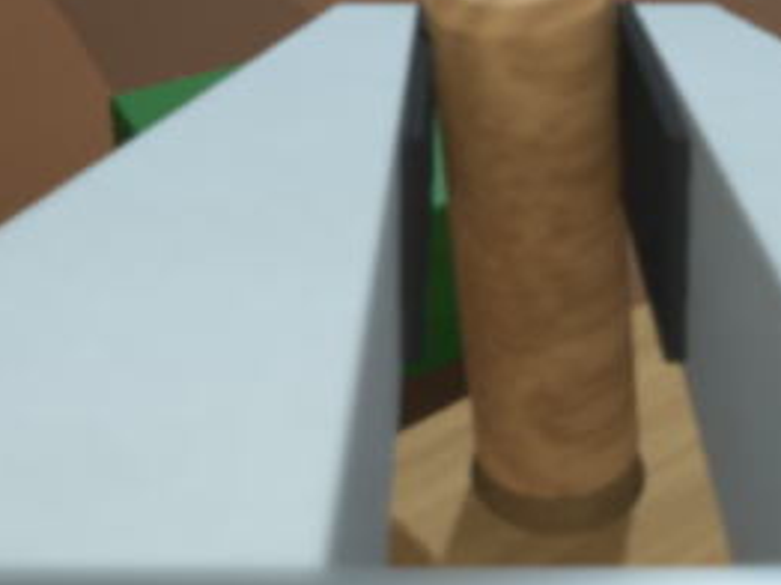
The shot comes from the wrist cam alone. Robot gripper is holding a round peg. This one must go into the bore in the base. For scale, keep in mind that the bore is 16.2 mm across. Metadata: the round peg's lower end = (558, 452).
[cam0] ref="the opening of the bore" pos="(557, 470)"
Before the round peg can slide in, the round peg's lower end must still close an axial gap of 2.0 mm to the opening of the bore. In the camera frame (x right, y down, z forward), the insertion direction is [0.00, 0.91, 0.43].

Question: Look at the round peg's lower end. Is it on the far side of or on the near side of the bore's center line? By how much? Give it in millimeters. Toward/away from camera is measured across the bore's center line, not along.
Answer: 0.1 mm to the far side

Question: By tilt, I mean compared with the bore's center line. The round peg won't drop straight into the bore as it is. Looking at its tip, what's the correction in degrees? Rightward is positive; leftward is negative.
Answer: -5°

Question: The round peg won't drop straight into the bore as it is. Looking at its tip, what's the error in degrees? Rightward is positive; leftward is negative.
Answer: +5°

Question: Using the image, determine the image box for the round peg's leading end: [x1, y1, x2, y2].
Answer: [495, 410, 620, 498]

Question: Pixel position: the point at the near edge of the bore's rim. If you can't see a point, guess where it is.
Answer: (555, 536)

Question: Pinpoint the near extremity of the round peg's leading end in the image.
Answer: (557, 498)

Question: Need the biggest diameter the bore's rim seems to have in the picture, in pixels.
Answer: 176

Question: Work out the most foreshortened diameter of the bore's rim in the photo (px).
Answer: 124

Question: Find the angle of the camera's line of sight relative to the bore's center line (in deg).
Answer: 48

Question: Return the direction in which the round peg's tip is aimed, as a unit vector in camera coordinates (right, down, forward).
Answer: [0.09, 0.90, 0.43]

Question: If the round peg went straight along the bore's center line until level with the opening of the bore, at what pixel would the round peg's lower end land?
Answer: (557, 470)

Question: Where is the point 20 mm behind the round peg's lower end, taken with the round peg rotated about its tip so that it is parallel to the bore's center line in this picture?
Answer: (563, 272)
